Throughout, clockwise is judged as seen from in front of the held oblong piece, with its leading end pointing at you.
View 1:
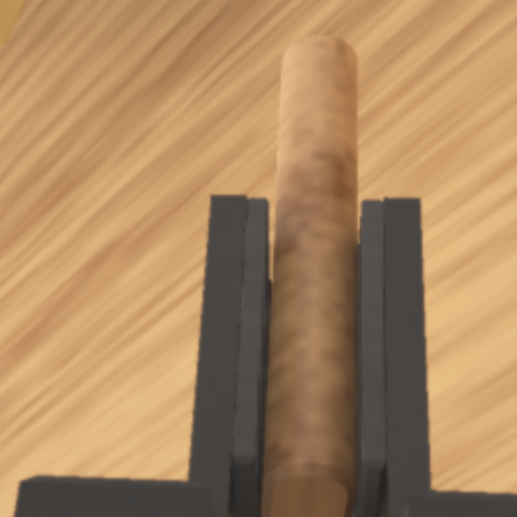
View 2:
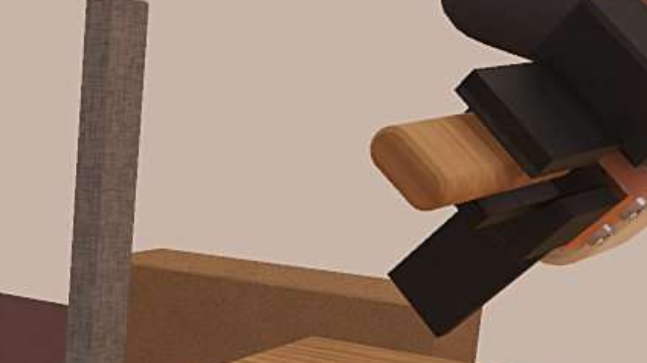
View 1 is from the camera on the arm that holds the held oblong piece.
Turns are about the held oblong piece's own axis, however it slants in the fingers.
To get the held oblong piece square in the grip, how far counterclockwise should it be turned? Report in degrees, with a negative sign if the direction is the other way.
-2.6

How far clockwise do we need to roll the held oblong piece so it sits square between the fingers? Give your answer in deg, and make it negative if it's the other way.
2.6
